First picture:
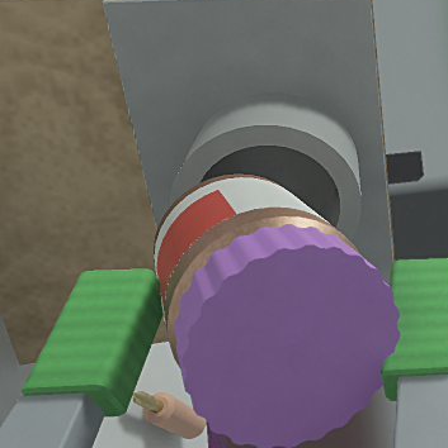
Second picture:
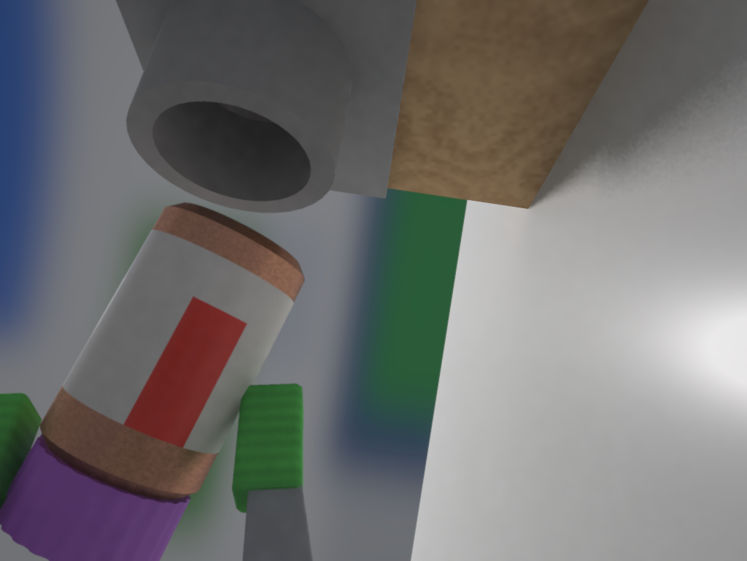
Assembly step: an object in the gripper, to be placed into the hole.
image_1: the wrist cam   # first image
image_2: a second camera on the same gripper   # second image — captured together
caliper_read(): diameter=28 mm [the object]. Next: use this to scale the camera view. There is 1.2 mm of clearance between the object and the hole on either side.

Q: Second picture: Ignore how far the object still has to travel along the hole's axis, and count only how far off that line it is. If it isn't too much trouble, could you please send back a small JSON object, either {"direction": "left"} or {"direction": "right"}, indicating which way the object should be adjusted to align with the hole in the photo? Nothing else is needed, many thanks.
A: {"direction": "left"}
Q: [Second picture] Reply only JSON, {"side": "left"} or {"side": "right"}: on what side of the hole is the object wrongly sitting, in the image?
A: {"side": "right"}
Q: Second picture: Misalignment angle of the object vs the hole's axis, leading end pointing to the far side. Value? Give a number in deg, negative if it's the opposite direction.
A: -17
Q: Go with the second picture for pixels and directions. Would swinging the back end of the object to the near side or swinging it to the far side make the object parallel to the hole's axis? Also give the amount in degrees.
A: 17° to the near side
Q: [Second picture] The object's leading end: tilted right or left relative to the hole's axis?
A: Right
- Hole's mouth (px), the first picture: (269, 208)
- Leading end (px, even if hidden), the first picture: (234, 241)
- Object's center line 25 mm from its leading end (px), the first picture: (256, 277)
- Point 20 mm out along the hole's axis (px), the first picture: (260, 253)
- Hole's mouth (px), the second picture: (233, 157)
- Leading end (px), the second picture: (241, 237)
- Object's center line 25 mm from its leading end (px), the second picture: (174, 361)
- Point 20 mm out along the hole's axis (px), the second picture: (207, 247)
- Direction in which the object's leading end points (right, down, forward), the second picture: [0.42, -0.88, 0.21]
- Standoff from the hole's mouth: 16.3 mm
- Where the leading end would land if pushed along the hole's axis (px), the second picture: (259, 165)
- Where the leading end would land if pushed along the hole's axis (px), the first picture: (244, 205)
